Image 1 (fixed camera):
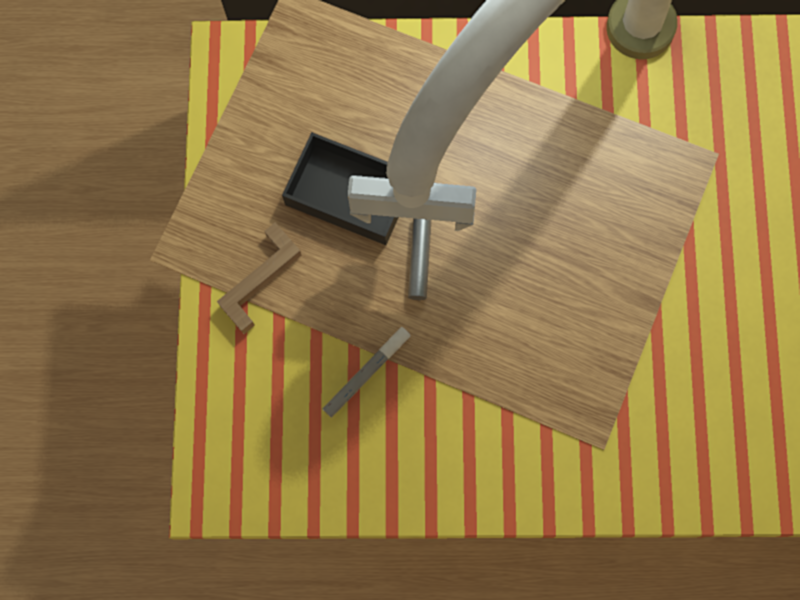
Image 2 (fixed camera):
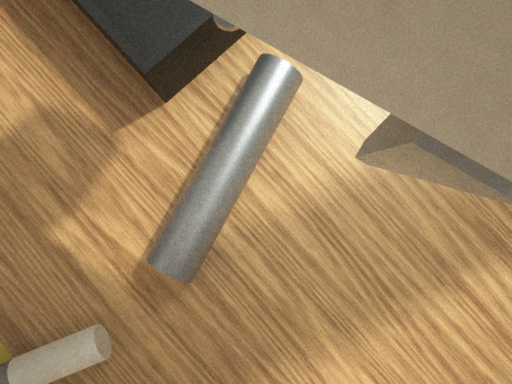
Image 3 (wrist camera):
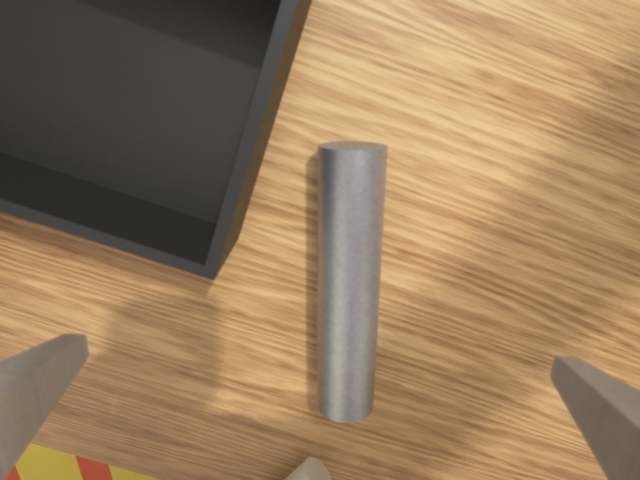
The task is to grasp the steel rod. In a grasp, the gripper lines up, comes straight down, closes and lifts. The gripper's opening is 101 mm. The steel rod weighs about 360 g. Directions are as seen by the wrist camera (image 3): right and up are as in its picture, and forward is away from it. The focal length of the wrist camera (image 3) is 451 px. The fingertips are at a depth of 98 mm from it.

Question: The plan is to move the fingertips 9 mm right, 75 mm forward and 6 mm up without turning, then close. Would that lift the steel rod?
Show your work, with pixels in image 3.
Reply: Open fingertips: [212, 283] and [476, 295]
Their height above the table: 11 mm
Way in: clear.
The fingers overlap it by 13 mm from their tips.
Width at the pads: 23 mm
Once gripped, the pads press on it head-on.
Weight: about 360 g
Center of mass: [348, 287], 2 mm horizontally from the middle of where it's gripped
The pads can hold that.
Answer: Yes

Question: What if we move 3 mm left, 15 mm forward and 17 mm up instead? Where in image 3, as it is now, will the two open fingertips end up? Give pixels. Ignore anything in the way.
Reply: [107, 262] and [511, 279]

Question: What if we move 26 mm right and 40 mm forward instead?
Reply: [239, 314] and [570, 329]
